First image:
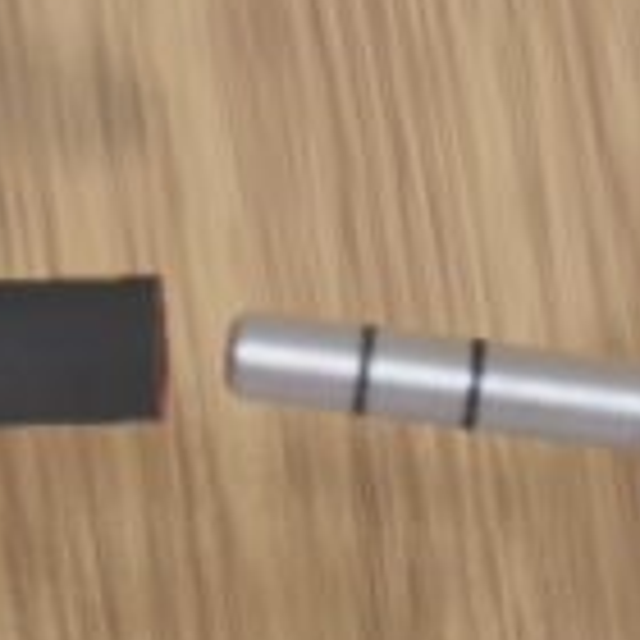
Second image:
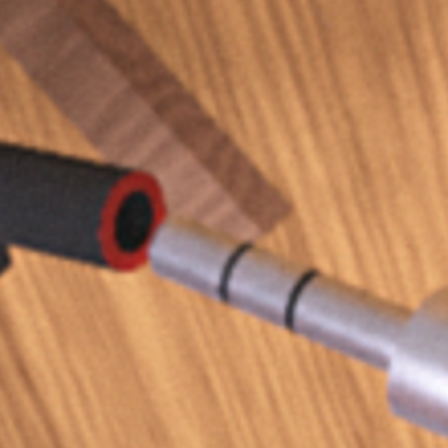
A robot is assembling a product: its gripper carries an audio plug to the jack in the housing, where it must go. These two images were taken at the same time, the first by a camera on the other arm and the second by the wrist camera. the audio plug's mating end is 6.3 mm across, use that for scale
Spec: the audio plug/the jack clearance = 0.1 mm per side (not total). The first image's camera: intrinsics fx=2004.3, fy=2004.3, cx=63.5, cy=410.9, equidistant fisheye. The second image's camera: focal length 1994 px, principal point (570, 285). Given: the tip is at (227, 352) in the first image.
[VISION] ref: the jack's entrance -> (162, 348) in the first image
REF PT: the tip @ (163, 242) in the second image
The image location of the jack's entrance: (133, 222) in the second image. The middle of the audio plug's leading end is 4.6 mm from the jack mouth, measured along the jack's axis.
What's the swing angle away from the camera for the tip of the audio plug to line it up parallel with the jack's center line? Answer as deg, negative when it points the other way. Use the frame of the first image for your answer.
-2

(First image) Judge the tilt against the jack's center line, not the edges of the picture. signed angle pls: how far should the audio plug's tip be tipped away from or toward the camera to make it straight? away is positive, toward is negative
-2°
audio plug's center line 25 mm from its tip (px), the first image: (587, 399)
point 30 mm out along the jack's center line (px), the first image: (591, 337)
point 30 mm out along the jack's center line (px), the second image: (395, 281)
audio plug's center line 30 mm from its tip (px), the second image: (425, 351)
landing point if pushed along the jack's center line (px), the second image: (124, 233)
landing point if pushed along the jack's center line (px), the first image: (161, 353)
